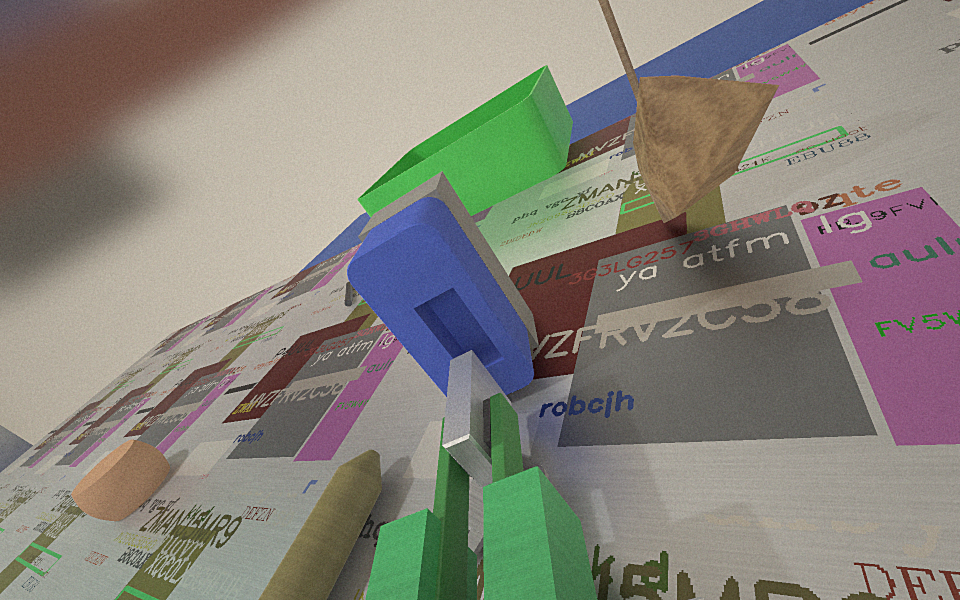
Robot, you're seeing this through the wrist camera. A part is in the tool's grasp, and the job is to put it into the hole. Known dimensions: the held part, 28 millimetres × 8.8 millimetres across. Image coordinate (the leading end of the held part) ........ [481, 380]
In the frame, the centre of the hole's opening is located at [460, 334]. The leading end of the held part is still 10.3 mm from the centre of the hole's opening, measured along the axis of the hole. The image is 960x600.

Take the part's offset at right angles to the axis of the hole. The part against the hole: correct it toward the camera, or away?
toward the camera

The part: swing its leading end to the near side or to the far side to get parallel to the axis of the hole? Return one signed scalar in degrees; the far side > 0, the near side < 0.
0

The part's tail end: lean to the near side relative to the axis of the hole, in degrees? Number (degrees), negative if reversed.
0

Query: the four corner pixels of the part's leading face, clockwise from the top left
[453, 359], [471, 350], [508, 400], [491, 407]

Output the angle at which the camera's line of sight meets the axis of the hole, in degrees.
35°

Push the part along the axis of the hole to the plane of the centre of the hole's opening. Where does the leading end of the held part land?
[481, 362]
